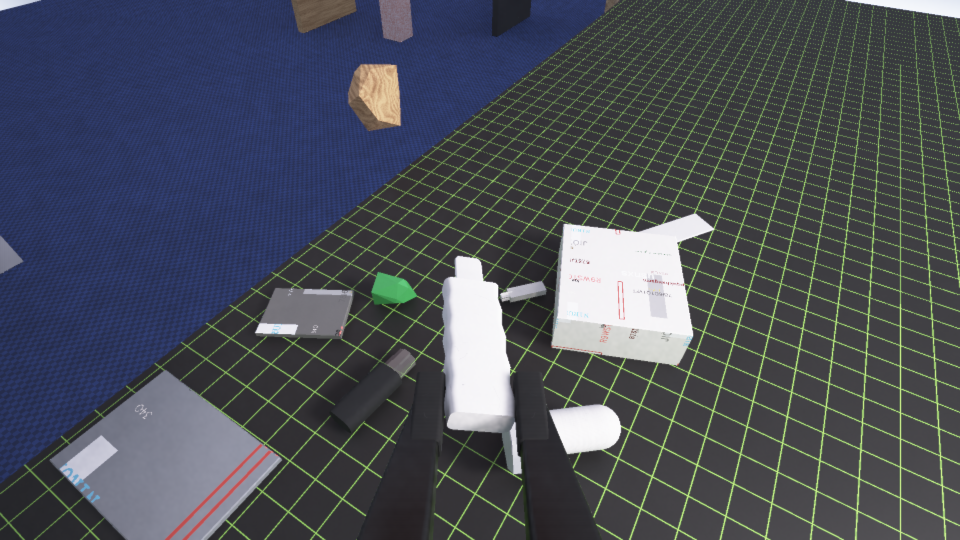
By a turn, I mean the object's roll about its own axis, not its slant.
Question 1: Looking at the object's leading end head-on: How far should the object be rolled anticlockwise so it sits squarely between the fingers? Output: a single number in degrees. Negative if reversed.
-13
